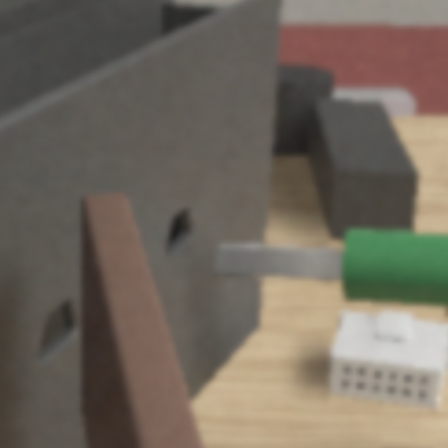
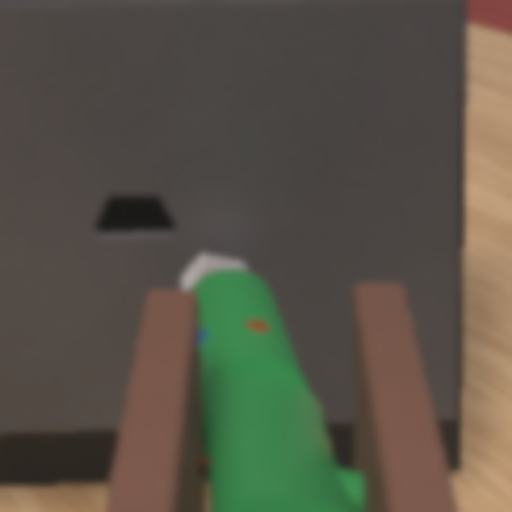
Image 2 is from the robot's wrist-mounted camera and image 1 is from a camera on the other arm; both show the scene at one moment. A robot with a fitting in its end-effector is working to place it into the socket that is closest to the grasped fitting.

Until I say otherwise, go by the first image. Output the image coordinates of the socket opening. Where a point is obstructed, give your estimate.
[179, 230]

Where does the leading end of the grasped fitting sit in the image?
[221, 258]

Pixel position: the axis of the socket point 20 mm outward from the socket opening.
[332, 256]

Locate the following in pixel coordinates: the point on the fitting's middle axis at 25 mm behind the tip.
[410, 268]

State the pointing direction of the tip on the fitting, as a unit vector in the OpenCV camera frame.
[-0.94, -0.04, 0.35]

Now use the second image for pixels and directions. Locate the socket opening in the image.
[134, 216]

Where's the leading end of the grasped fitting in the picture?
[219, 272]

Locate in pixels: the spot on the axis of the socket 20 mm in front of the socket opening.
[121, 269]

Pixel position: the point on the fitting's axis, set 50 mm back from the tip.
[255, 403]

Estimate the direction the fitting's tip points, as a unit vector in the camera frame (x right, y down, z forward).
[-0.14, -0.25, 0.96]

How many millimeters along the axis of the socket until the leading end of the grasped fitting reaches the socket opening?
2.5 mm

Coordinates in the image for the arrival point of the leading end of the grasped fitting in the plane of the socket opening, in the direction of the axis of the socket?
[220, 266]

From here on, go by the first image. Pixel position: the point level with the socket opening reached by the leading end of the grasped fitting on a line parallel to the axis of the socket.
[204, 255]

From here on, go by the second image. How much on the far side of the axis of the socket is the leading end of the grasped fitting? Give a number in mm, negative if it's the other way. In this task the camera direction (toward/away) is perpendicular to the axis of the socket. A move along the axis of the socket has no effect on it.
4.6

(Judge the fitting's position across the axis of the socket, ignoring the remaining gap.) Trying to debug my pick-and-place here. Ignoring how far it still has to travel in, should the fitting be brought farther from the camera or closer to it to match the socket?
Closer

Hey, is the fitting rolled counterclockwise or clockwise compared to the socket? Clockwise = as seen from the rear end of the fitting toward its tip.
Clockwise

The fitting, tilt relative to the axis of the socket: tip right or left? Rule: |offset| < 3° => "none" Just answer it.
Left

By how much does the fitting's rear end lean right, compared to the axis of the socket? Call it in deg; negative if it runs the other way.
4

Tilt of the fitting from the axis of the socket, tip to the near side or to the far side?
Far side

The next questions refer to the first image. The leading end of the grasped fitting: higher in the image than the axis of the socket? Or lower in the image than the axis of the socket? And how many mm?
Lower, 2.7 mm

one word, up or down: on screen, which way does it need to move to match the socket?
up

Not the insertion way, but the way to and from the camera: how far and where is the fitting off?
11.8 mm too far from the camera

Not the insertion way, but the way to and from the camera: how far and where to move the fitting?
11.8 mm closer to the camera
